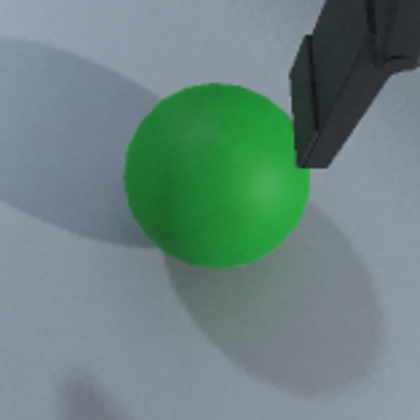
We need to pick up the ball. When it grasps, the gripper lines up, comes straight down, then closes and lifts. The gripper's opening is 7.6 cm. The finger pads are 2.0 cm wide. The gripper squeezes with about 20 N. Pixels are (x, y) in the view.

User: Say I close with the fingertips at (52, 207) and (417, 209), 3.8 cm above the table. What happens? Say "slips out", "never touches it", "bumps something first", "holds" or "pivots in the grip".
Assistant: slips out
